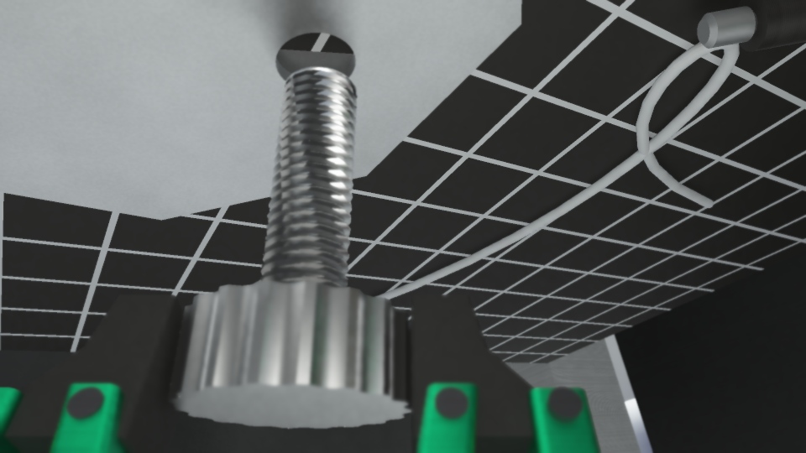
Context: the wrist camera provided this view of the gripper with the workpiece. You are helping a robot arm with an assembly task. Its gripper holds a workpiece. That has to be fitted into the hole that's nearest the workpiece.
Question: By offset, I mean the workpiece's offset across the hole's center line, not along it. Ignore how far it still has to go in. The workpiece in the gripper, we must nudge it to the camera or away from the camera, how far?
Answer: To the camera, 4 mm.
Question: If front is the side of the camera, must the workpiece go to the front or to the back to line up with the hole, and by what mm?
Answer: To the front, 4 mm.
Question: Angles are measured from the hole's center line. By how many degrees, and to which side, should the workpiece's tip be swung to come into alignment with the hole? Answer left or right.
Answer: 8 degrees, left
